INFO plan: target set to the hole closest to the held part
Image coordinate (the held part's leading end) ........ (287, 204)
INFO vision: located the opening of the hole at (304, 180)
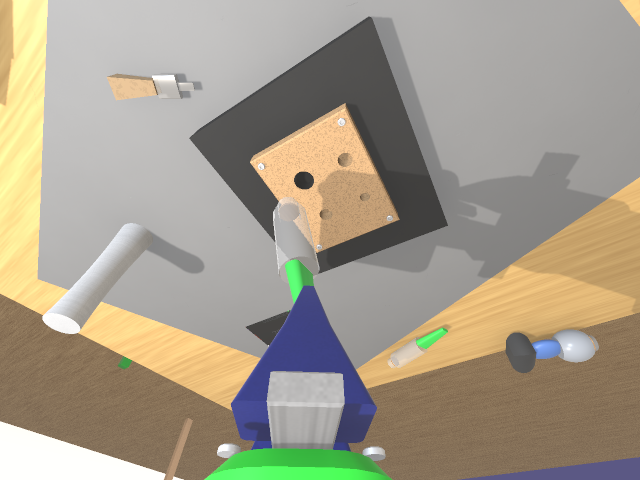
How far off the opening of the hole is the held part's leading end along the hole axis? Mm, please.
31 mm
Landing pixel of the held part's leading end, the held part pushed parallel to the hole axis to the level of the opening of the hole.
(293, 179)
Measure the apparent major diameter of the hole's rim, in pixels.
20 px
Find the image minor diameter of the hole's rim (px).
18 px
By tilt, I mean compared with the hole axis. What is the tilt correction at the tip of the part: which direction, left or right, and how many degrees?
Right, 13°
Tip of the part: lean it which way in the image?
Right
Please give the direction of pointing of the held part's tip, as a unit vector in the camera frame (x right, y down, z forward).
[-0.18, -0.66, 0.73]
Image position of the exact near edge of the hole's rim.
(306, 171)
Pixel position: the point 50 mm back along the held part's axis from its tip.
(298, 267)
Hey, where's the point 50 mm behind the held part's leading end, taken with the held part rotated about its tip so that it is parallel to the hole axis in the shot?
(273, 264)
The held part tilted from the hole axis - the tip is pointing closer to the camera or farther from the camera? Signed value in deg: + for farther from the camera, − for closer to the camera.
0
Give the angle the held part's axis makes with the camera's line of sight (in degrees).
35°
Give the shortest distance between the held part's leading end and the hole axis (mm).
7 mm
